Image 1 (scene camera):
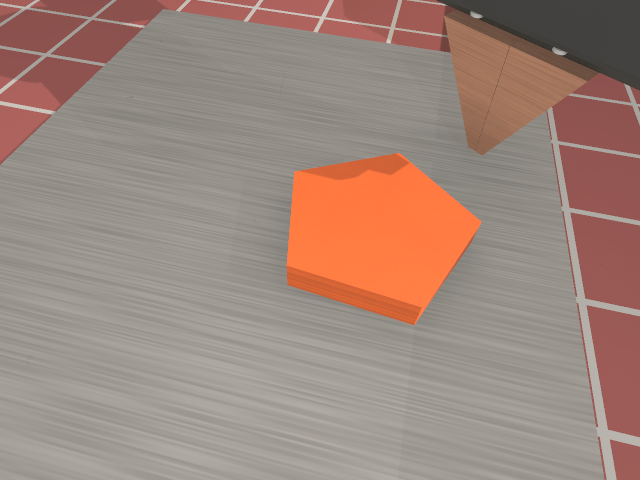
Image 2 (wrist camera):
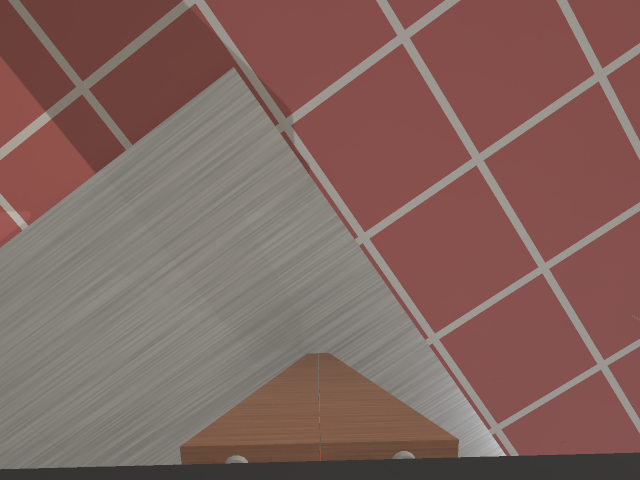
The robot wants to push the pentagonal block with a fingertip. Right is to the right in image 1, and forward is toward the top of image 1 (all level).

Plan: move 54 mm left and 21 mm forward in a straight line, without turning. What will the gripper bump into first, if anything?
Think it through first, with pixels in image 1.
Path of the gripper's tip: (482, 146) to (367, 116)
Height above the table: 9 mm to 9 mm
Nothing is in the way.
Answer: Nothing
